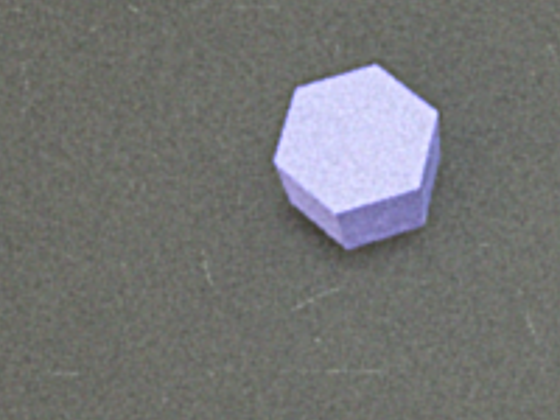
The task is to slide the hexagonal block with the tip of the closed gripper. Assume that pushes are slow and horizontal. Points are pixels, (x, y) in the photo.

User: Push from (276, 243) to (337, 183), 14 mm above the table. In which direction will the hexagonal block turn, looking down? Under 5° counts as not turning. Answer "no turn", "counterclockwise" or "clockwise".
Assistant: no turn
